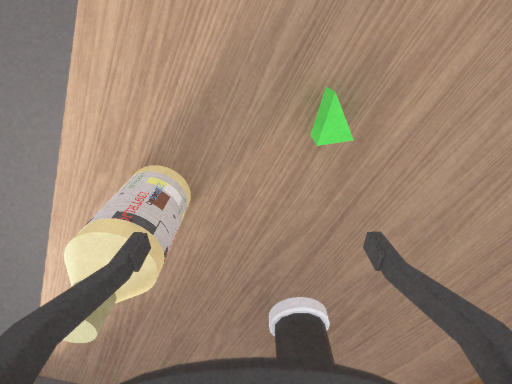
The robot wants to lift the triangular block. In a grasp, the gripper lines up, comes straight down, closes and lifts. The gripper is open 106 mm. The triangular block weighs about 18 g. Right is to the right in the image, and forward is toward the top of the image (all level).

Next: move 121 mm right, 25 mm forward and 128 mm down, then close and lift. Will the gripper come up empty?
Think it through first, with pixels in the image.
Open fingertips: (333, 122) and (452, 121)
Their height above the table: 16 mm
Way in: a finger hits the triangular block at (334, 131).
Answer: Yes.
